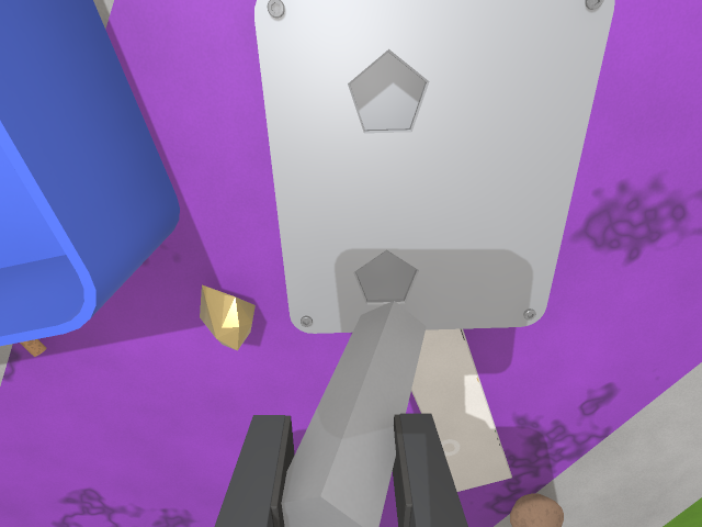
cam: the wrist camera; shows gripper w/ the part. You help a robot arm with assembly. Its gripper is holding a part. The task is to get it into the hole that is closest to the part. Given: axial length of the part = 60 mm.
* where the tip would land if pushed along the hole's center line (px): (387, 299)
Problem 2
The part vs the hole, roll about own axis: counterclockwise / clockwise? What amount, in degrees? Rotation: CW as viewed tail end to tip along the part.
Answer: clockwise, 2°
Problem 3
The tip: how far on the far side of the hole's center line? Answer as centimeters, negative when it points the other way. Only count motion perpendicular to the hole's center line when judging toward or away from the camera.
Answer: 0.73
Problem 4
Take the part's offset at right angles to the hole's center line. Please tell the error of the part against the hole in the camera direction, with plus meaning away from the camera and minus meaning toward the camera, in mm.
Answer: +7.3 mm
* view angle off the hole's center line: 30°
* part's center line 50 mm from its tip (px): (340, 480)
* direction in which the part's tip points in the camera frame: [0.28, -0.49, 0.83]
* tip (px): (392, 329)
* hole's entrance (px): (386, 280)
